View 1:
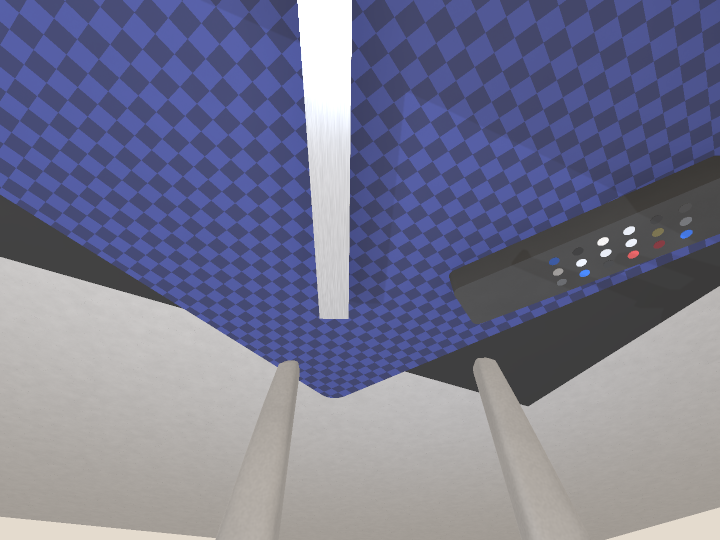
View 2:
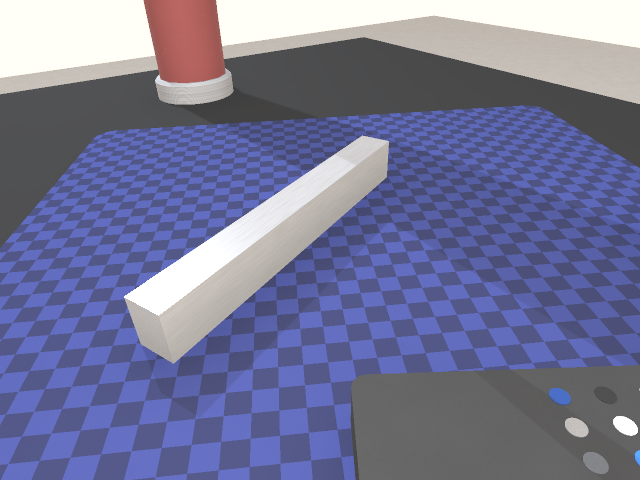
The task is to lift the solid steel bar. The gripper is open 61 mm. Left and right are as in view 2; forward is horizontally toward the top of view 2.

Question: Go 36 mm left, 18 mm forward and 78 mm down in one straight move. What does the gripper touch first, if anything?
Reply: Nothing
